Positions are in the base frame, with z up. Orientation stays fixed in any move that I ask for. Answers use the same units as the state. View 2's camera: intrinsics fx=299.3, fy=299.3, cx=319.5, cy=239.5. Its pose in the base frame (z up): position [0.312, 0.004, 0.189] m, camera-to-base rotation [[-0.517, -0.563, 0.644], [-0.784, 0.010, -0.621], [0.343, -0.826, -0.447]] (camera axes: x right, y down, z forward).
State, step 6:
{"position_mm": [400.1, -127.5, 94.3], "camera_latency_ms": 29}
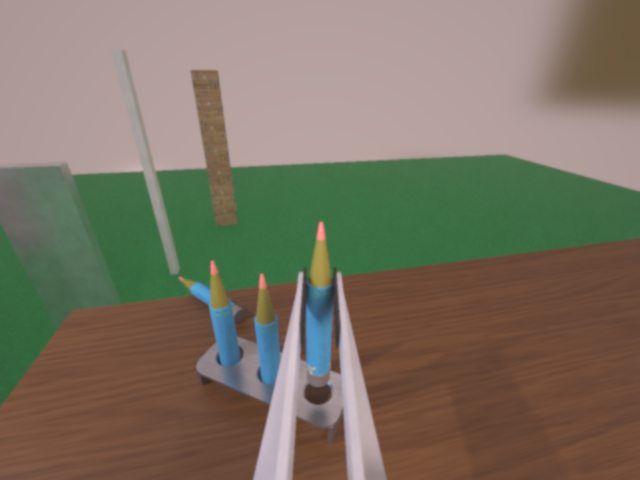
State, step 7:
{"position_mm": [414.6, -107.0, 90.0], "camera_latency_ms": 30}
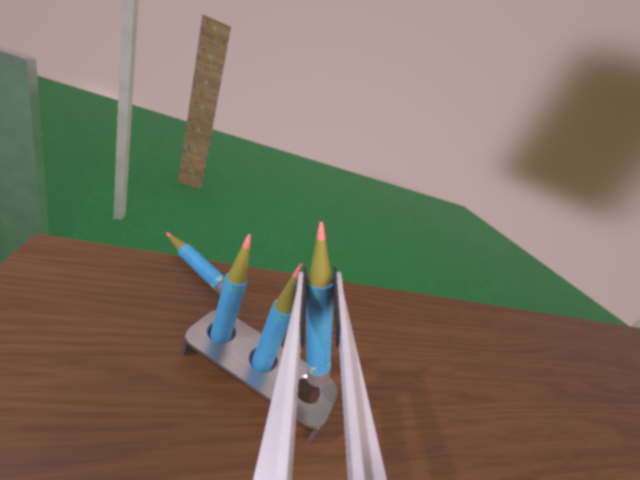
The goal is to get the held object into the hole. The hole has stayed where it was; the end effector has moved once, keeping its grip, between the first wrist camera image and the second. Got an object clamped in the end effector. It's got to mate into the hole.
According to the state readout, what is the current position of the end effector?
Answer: [414.6, -107.0, 90.0]
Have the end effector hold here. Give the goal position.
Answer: [414.6, -107.0, 90.0]
